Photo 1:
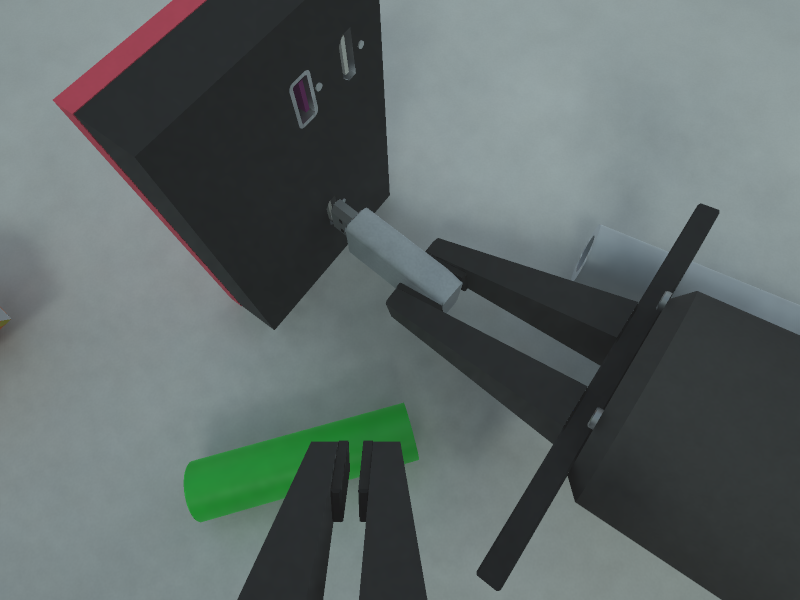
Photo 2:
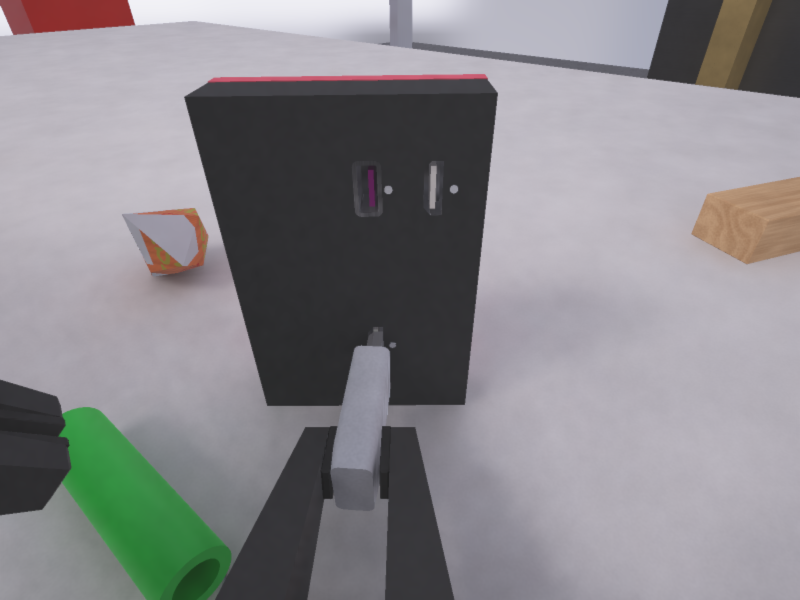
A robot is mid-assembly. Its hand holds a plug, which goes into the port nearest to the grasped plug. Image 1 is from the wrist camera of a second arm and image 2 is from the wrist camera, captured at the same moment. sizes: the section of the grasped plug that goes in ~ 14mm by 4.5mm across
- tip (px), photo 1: (336, 214)
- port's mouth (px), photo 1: (333, 212)
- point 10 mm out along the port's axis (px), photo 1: (357, 227)
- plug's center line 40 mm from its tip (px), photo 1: (431, 287)
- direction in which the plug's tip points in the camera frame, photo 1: [-0.76, -0.61, 0.22]
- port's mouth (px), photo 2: (376, 344)
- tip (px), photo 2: (376, 347)
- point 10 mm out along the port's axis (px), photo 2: (374, 367)
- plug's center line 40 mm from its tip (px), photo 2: (358, 460)
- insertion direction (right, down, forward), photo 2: [0.00, -0.59, 0.81]
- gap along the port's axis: 1.4 mm
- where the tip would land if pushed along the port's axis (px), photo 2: (376, 344)
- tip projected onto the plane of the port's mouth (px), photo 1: (333, 211)

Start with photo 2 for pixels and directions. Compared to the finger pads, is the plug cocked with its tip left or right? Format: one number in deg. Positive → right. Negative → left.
4

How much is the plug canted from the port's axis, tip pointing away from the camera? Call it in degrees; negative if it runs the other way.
-1

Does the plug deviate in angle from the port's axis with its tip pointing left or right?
right

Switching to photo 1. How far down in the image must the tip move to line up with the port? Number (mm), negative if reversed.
0.1
